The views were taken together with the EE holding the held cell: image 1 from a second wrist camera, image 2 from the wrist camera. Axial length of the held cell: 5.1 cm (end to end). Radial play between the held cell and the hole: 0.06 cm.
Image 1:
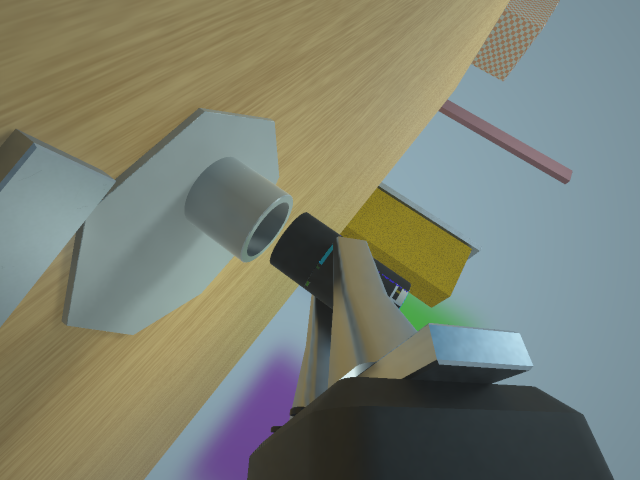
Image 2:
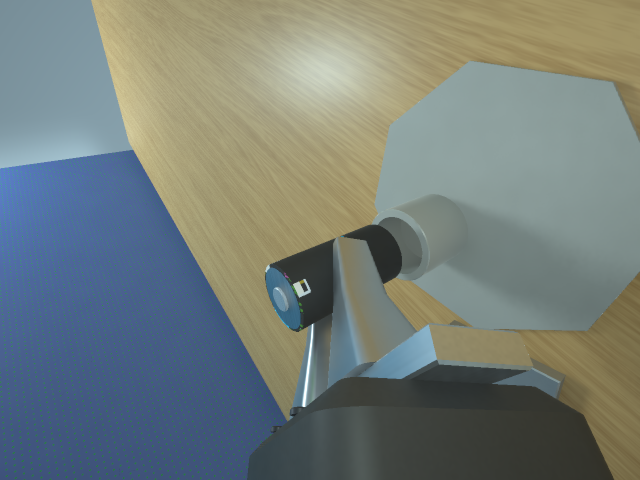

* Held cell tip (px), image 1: (289, 238)
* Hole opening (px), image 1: (268, 229)
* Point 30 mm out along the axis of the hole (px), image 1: (327, 271)
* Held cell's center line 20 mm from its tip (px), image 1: (328, 266)
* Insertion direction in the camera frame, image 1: [-0.81, -0.57, 0.15]
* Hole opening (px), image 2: (396, 245)
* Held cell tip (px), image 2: (379, 252)
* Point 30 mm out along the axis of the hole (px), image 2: (347, 269)
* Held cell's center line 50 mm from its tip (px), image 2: (282, 298)
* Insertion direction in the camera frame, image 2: [0.79, -0.31, 0.52]
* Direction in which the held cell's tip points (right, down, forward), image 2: [0.79, -0.31, 0.52]
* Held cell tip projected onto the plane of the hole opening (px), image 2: (393, 245)
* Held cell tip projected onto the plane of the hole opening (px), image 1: (271, 225)
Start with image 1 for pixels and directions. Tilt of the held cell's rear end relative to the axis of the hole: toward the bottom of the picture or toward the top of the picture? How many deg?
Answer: 0°
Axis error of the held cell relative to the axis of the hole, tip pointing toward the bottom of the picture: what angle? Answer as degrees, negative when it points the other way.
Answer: 0
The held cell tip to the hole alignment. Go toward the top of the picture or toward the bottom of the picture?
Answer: Down
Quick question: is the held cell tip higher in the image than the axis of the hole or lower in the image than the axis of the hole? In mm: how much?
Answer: Higher, 2.1 mm
